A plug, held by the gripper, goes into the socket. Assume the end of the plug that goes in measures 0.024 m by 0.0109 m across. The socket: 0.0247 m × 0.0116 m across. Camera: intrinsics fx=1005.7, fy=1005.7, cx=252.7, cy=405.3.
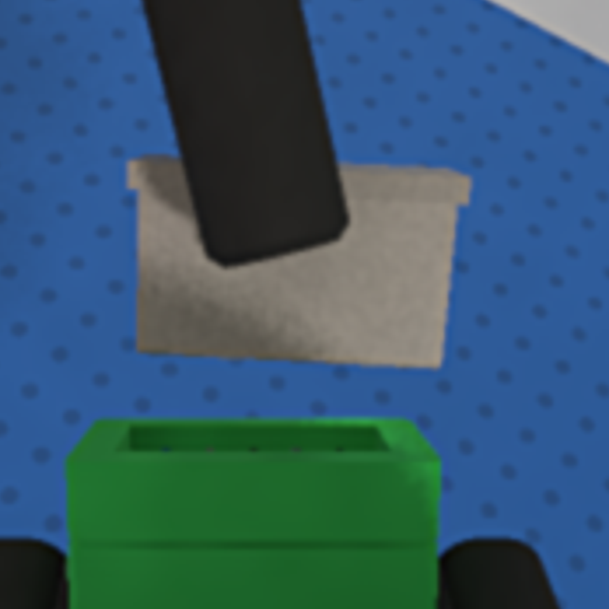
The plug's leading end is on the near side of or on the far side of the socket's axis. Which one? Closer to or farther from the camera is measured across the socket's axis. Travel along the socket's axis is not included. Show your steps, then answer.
Leading end at (287, 346), socket at (253, 438)
Gap along the axis ≈ 9.8 mm
Pushed straight in, it lands at (286, 460)
Its miss has a component of 21.8 px to the near side
Scale that way ≈ 2.5 px/mm
Offset = 21.8 / 2.5 = 8.7 mm
=> Near side

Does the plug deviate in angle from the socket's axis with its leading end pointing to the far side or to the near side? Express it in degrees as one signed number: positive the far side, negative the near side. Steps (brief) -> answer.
If it were straight, the plug would be seen about 83° from end-on
It's seen about 77° from end-on
Its back end leans 83 - 77 = 6° to the near side, so its leading end points to the far side
=> 6

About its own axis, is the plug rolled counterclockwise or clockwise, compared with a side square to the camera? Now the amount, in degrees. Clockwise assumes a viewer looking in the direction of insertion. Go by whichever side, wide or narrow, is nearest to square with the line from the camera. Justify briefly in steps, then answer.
Across its leading end, its midline runs from (145, 339) to (430, 353)
Square to the camera, that would run from (145, 338) to (430, 354)
So it's rolled about 1° counterclockwise
=> Counterclockwise, 1 degree

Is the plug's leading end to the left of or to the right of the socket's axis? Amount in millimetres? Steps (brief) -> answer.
Leading end at (287, 346), socket at (253, 438)
Gap along the axis ≈ 9.8 mm
Pushed straight in, it lands at (286, 460)
Its miss has a component of 33.7 px right
Scale that way ≈ 11.1 px/mm
Offset = 33.7 / 11.1 = 3.0 mm
=> Right, 3.0 mm

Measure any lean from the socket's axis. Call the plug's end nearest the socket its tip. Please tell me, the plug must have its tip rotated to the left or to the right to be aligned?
To the right.

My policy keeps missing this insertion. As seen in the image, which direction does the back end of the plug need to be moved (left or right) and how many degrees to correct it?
Left, 3 degrees
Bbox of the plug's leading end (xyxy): [136, 325, 440, 369]
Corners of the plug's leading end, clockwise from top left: (152, 325), (421, 339), (440, 369), (136, 354)
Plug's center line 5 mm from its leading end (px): (290, 287)
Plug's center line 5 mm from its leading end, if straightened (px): (287, 286)
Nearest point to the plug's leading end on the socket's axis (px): (253, 334)
